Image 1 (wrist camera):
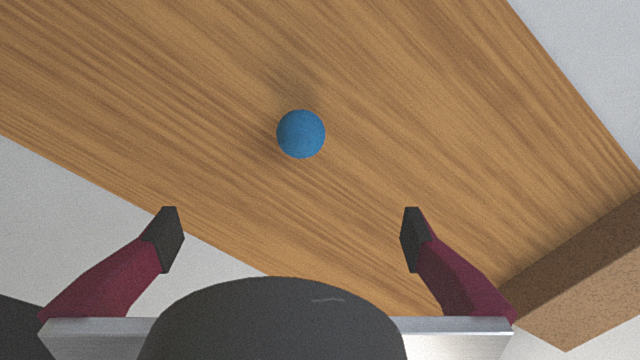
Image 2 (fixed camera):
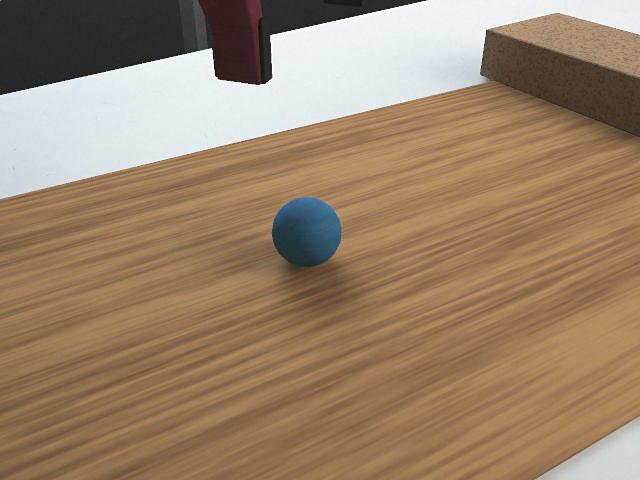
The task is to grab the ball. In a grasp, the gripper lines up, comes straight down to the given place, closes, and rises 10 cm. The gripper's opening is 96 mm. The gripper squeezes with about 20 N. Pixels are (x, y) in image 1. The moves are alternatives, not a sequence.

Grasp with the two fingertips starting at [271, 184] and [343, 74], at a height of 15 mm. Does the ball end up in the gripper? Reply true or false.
true

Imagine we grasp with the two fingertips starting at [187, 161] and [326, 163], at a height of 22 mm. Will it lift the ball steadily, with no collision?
No.

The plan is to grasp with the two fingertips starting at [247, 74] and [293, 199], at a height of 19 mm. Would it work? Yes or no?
No

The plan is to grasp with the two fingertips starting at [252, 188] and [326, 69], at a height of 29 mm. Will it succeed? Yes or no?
No

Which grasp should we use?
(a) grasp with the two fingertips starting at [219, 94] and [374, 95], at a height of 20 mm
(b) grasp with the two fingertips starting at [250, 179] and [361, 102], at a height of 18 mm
(b)

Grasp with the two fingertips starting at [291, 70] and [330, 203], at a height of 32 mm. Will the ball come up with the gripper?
No.
